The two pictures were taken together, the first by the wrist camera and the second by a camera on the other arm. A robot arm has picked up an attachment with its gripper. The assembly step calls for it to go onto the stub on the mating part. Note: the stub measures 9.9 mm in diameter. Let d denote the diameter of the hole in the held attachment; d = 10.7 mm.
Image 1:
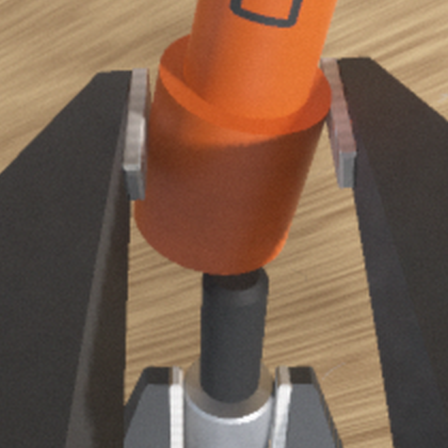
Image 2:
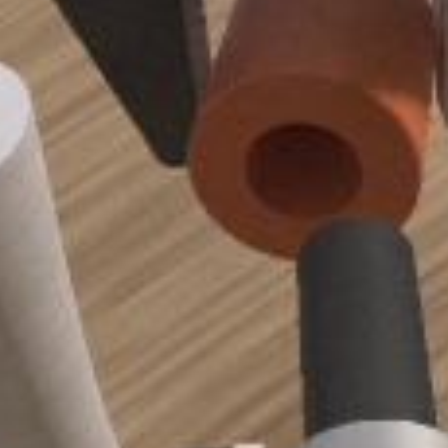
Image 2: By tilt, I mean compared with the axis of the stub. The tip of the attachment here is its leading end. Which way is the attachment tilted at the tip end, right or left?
Left
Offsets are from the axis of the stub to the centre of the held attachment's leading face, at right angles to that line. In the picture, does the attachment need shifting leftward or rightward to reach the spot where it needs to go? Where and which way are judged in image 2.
It needs shifting rightward.
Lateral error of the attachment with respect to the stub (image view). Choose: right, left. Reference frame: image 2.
Left
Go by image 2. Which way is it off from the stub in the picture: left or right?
Left
